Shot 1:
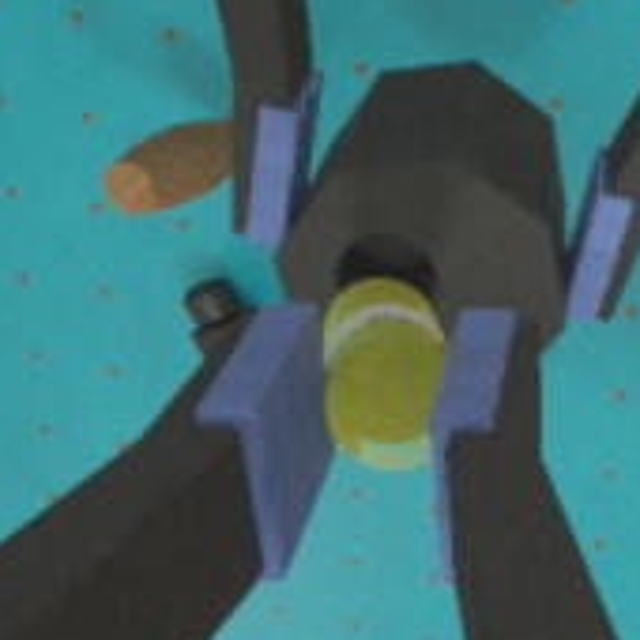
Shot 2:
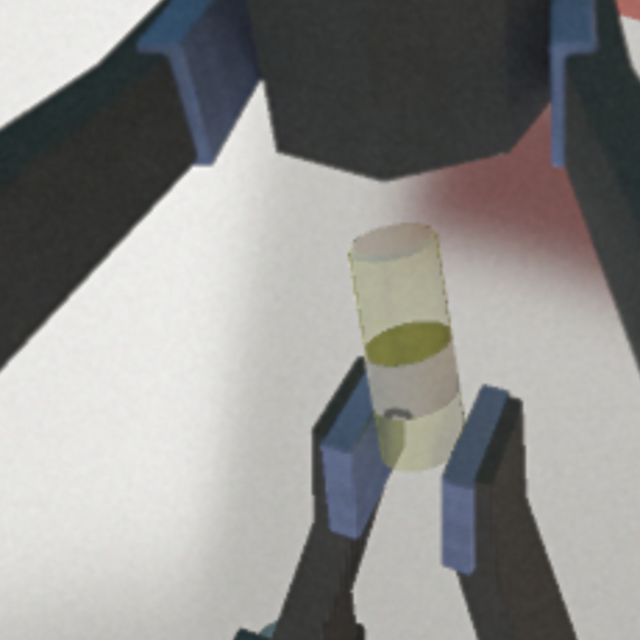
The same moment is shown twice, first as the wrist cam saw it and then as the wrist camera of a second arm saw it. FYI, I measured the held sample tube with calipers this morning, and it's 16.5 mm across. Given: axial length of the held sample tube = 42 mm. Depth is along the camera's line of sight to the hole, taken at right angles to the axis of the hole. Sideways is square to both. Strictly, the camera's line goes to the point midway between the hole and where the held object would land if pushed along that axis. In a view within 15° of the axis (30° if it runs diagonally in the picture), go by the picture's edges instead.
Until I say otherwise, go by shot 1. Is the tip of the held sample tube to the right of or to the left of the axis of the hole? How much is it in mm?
1.2 mm right

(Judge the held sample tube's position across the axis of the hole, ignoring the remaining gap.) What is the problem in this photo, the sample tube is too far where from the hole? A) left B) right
B

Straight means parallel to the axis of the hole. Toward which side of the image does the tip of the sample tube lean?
Left

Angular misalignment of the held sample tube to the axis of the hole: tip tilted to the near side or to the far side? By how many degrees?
19° to the far side

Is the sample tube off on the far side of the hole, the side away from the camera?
No

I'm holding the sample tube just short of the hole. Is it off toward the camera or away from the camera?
It's off toward the camera.
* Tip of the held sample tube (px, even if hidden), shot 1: (380, 330)
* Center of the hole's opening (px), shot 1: (386, 281)
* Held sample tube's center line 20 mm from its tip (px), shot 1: (387, 361)
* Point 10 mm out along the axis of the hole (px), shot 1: (379, 308)
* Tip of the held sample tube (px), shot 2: (392, 238)
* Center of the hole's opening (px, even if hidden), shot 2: (374, 96)
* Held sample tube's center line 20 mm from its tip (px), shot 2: (408, 338)
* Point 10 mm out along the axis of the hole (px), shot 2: (380, 142)
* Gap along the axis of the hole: 27.3 mm
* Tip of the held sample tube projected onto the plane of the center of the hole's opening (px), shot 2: (377, 113)
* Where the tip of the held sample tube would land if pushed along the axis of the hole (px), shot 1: (402, 254)
